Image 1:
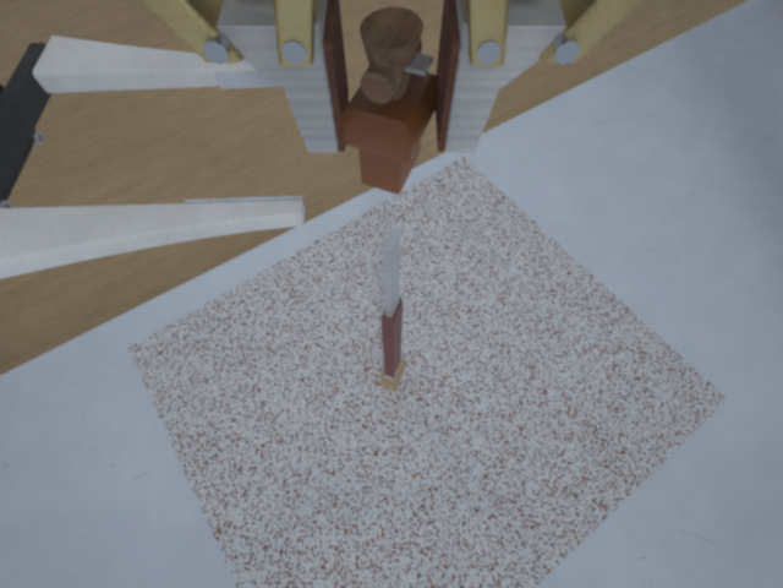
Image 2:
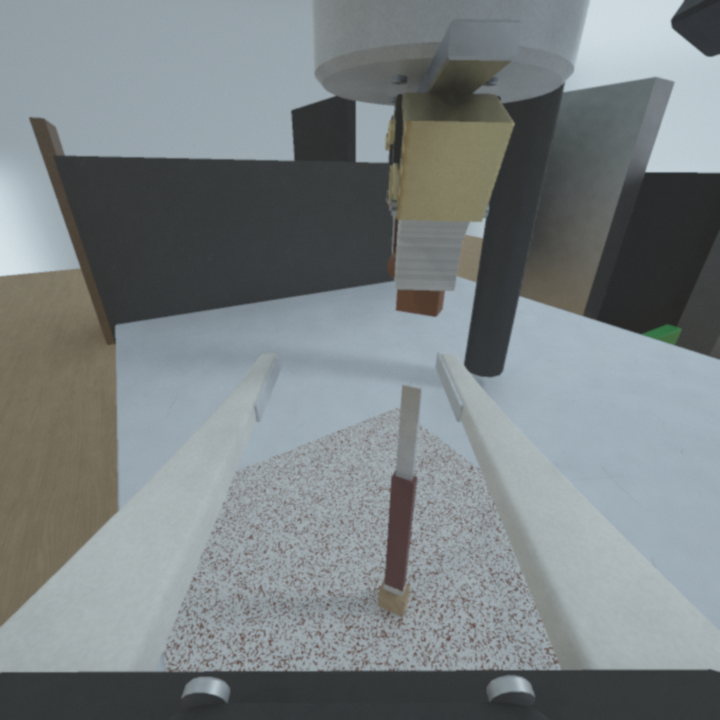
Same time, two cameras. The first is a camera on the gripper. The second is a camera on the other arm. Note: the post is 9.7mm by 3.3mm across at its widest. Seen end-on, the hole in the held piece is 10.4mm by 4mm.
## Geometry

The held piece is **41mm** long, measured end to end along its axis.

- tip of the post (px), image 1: (391, 241)
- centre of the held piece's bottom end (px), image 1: (391, 167)
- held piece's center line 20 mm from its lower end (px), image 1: (391, 111)
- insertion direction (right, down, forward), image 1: [0.01, 0.46, 0.89]
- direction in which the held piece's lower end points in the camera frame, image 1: [0.00, 0.45, 0.89]
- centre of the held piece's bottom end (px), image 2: (419, 310)
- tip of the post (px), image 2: (412, 385)
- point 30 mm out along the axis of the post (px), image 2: (417, 328)
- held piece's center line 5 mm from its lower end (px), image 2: (420, 299)
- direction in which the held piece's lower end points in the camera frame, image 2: [-0.02, 0.89, 0.46]
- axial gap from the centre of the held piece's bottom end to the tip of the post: 38.8 mm
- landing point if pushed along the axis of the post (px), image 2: (412, 385)
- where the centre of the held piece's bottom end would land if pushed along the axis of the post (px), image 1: (392, 241)
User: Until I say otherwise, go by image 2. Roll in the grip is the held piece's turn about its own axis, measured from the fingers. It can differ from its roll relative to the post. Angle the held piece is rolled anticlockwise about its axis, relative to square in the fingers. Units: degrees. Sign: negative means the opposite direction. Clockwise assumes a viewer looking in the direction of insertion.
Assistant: -22
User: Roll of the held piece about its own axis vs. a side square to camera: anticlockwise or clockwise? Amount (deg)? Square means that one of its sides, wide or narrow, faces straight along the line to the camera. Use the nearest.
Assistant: 14° clockwise
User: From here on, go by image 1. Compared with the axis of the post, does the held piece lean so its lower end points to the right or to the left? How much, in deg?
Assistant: 0°
